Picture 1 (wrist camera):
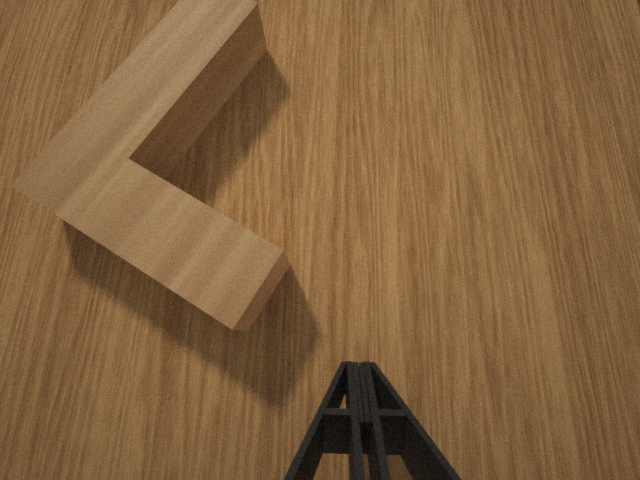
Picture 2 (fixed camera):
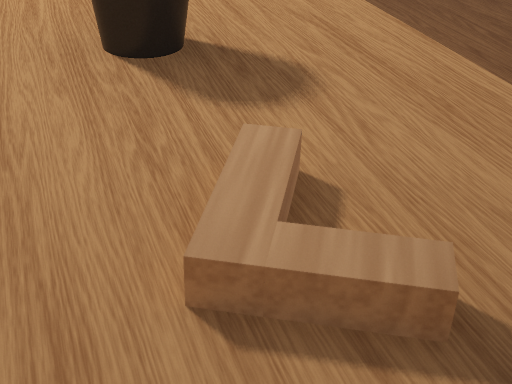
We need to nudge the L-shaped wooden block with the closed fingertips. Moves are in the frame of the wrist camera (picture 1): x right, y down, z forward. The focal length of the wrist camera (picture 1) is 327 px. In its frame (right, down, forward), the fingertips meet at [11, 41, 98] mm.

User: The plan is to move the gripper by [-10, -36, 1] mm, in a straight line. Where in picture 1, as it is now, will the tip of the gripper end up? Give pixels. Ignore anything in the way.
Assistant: [323, 258]

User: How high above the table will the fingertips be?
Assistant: 21 mm

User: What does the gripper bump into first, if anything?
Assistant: Nothing

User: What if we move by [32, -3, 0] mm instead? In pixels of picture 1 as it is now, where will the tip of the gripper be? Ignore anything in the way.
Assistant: [463, 367]

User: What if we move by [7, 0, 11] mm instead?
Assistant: [375, 363]

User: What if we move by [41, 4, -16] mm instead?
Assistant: [526, 420]

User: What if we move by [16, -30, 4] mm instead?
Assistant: [405, 276]
